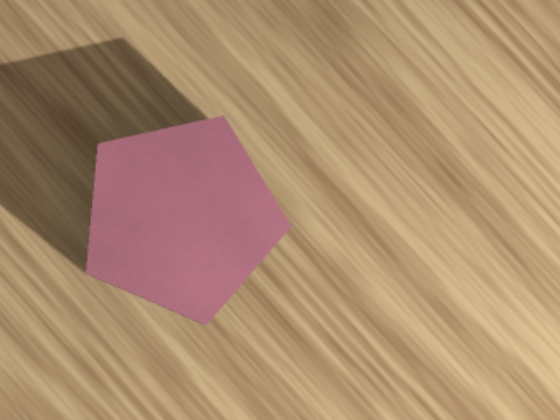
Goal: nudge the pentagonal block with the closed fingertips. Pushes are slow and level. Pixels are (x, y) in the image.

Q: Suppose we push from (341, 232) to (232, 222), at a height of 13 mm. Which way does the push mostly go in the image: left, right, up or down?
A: left

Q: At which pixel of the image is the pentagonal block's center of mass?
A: (178, 218)

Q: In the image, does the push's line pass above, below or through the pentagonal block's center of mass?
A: Through it

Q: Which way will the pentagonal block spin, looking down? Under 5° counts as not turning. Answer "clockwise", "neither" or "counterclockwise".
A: neither
